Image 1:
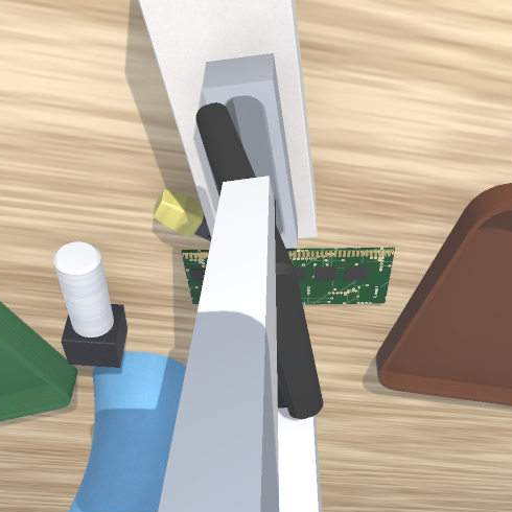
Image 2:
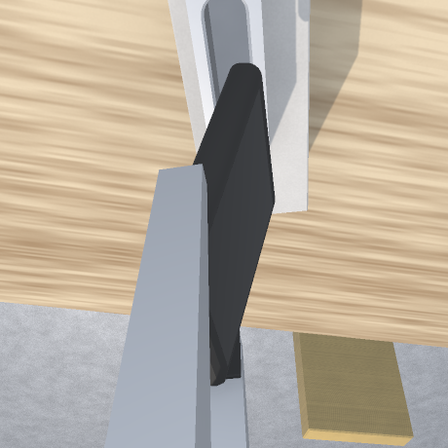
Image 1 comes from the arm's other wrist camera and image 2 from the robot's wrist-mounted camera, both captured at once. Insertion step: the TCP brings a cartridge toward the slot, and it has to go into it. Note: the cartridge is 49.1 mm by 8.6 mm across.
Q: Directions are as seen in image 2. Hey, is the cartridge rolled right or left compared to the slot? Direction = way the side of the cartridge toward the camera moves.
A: left

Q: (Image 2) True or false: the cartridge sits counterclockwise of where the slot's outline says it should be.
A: True.

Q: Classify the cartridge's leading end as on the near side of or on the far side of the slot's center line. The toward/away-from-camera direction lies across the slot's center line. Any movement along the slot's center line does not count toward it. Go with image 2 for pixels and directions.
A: far side

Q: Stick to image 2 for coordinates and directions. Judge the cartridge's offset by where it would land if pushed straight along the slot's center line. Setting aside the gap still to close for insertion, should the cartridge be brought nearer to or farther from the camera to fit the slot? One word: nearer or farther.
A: nearer

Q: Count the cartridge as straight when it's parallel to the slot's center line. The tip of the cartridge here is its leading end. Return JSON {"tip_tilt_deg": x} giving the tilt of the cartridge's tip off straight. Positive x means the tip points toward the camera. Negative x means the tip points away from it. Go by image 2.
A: {"tip_tilt_deg": 5}

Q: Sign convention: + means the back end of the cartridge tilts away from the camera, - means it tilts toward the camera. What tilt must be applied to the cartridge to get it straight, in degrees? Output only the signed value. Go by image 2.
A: -5

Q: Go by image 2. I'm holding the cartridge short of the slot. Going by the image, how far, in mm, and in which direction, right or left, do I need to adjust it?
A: 5.8 mm, left

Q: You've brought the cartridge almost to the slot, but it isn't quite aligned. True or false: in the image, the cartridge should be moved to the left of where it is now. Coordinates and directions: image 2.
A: True

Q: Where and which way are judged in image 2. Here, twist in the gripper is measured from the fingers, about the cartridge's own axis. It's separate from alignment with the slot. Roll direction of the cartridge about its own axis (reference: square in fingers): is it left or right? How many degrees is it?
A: 0°
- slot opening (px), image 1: (256, 178)
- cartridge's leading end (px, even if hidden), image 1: (231, 185)
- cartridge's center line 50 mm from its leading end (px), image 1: (273, 300)
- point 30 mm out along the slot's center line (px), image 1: (253, 246)
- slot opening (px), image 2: (233, 92)
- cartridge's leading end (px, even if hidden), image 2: (255, 140)
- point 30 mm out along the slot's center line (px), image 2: (235, 156)
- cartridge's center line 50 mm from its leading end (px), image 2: (211, 277)
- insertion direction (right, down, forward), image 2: [0.00, -0.82, 0.57]
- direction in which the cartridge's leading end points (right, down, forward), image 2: [0.25, -0.85, 0.46]
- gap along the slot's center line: 12.7 mm
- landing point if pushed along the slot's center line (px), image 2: (254, 115)
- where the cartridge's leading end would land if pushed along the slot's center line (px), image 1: (233, 158)

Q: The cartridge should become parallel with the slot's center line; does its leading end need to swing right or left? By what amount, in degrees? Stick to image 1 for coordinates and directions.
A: right, 14°

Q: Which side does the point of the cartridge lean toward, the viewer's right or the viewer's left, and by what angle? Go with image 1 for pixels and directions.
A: The viewer's left, 14°
